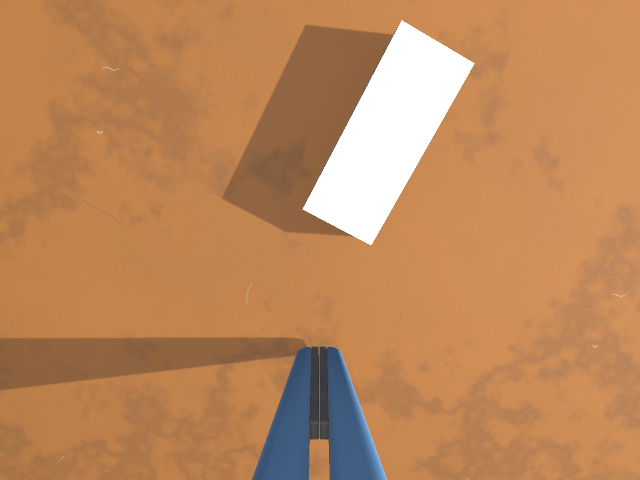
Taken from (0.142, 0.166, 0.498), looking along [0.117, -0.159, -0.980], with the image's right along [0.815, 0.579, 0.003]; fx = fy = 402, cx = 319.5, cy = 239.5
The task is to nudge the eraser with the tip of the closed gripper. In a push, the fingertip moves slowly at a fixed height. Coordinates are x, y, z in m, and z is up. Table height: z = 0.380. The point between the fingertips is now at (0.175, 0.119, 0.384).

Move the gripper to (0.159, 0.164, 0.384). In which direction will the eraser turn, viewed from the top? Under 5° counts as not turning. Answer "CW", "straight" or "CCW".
straight

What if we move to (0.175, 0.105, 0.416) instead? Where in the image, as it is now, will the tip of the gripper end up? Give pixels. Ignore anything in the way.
(285, 462)

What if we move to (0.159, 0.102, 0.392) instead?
(239, 378)

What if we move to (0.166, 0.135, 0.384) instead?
(325, 296)
